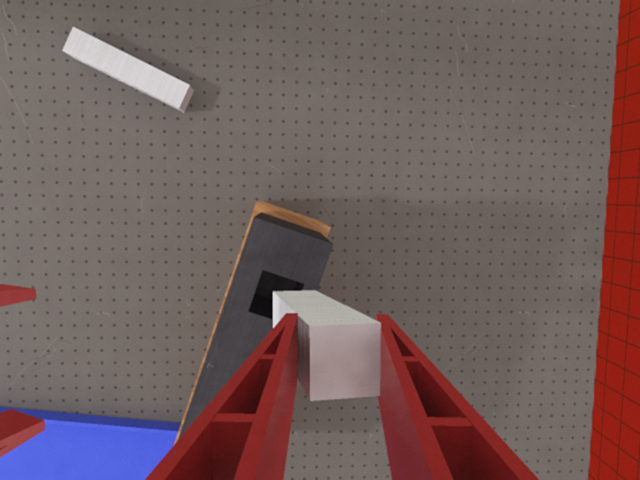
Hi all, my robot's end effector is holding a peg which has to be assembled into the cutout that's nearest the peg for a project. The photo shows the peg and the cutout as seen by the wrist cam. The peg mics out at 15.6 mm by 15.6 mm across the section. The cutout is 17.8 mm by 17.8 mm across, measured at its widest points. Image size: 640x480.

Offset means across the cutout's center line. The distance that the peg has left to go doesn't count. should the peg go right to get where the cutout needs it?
no
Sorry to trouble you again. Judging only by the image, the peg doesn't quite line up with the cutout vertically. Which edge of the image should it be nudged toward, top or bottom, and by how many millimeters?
Top, 2 mm
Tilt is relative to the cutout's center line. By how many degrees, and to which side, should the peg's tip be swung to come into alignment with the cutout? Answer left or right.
7 degrees, right
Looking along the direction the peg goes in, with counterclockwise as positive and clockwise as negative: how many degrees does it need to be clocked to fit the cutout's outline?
-19°
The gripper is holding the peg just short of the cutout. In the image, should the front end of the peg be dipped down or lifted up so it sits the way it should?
up
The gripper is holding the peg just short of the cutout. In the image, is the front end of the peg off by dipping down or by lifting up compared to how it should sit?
down
